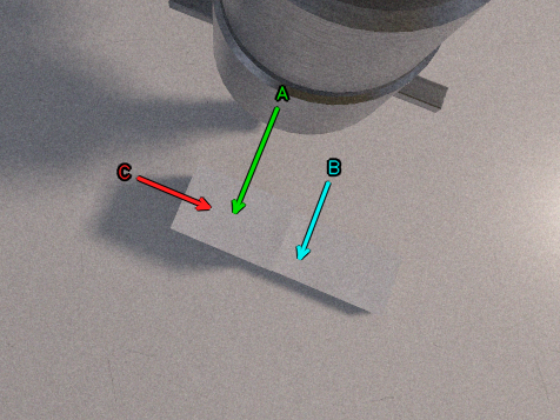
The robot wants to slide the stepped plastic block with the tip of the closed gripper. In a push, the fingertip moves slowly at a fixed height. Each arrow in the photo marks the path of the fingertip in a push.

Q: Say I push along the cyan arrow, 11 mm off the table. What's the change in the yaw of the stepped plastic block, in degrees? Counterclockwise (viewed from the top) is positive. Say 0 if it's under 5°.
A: -30
